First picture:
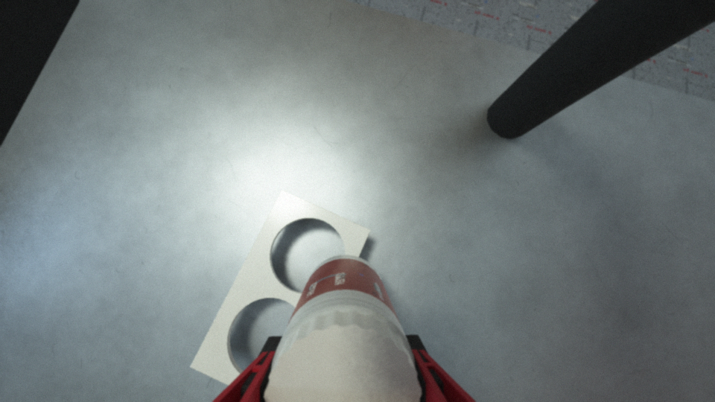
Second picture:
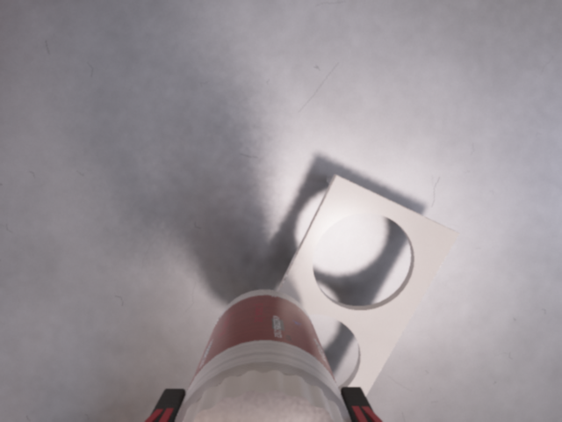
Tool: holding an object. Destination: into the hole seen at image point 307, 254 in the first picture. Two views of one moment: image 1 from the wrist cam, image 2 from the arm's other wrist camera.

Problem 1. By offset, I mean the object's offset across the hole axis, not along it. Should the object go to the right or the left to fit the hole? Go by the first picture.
It should go to the left.
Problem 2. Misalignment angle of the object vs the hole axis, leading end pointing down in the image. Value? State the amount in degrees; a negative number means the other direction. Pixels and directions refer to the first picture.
-11.1
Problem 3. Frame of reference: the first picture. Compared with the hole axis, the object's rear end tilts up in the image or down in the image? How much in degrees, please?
down, 11.1°
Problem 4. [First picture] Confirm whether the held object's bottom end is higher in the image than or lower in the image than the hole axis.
lower
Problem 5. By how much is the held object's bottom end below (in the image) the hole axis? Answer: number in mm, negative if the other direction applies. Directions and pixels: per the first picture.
27.2
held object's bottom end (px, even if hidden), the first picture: (344, 292)
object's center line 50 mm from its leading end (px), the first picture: (344, 322)
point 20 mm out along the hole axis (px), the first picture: (304, 255)
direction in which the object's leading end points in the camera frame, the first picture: [-0.04, -0.01, 1.00]
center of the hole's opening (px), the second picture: (312, 359)
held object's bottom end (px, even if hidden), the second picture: (264, 339)
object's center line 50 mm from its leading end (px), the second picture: (263, 380)
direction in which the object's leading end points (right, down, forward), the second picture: [-0.04, -0.01, 1.00]
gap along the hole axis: 21.8 mm
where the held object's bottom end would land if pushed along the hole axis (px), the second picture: (264, 320)
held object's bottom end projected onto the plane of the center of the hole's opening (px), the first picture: (344, 288)
